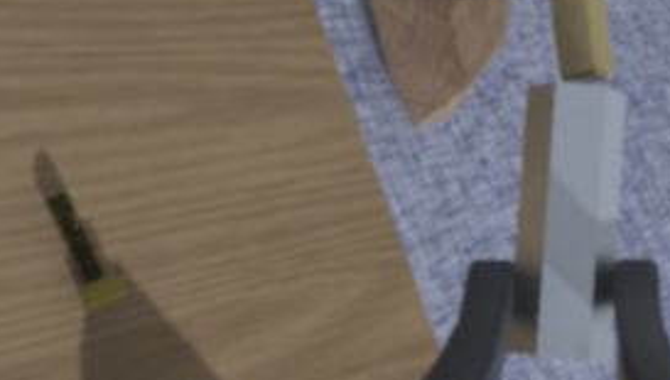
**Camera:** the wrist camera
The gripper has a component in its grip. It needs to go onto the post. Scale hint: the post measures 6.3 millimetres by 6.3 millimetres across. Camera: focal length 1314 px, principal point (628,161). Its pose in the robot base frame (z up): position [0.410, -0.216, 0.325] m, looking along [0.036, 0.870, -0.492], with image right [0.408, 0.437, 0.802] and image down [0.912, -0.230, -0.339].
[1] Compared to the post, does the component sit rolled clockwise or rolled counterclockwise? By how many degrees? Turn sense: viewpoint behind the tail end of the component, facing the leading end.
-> 35° clockwise

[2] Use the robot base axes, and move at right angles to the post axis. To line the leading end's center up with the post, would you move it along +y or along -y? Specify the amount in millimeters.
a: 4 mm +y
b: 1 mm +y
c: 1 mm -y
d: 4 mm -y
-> a

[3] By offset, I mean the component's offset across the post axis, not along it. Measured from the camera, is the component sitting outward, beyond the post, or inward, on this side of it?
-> Inward

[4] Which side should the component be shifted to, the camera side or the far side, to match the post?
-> The far side, 4 mm.

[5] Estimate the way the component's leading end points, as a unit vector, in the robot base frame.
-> [-0.87, 0.36, 0.33]

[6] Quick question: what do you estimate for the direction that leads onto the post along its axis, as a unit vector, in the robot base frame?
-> [-0.94, 0.29, 0.16]

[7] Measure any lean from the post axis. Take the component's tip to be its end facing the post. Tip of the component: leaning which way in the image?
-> Right
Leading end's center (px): (577,89)
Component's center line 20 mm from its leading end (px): (567,226)
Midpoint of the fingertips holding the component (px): (564,275)
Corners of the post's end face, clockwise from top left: (563,81), (595,73), (612,78), (580,85)
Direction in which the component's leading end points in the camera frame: [0.06, -0.99, 0.12]
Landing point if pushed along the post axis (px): (575,76)
